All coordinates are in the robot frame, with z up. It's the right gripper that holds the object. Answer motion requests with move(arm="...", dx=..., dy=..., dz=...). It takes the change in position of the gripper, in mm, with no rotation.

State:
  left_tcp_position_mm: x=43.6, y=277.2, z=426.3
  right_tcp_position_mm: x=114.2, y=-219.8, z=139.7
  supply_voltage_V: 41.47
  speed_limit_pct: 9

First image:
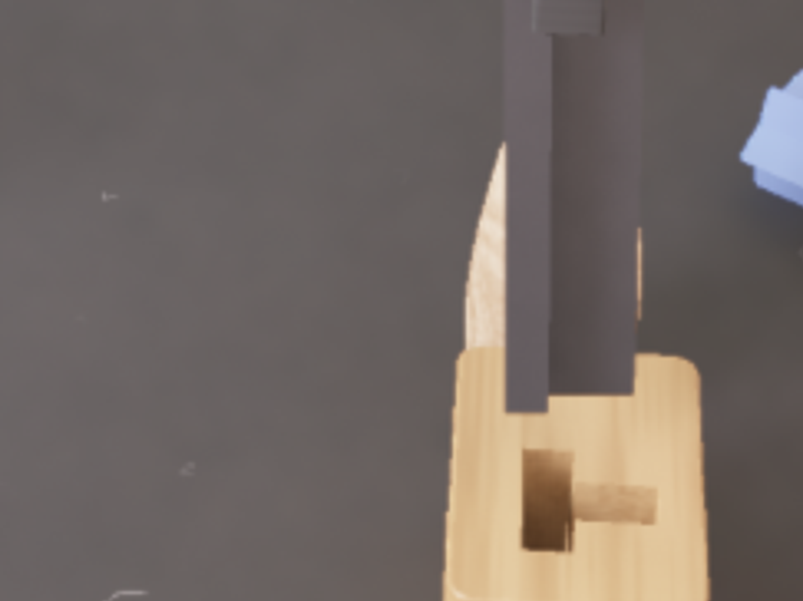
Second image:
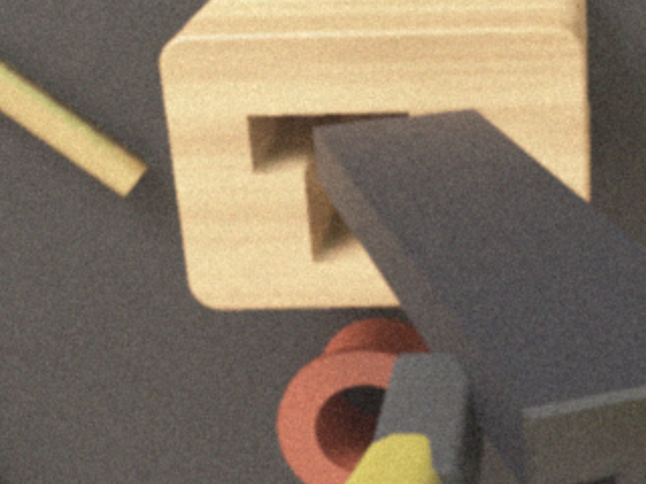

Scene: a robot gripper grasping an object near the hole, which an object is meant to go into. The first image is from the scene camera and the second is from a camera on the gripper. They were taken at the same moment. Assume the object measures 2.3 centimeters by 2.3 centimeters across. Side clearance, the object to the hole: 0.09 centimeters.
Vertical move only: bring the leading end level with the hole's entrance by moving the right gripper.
move(arm="right", dx=0.0, dy=0.0, dz=-16.0)
